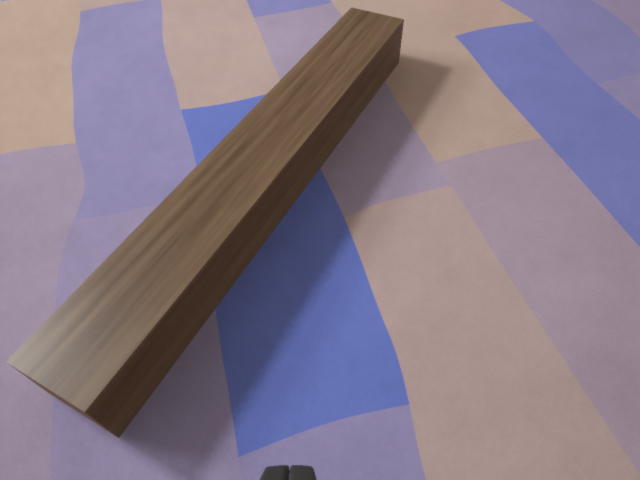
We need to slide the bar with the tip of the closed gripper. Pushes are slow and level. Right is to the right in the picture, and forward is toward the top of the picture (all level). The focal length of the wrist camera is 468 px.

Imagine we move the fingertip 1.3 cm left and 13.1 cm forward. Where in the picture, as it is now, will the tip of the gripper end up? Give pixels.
[271, 126]

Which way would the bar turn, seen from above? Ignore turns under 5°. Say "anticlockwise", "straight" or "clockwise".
straight
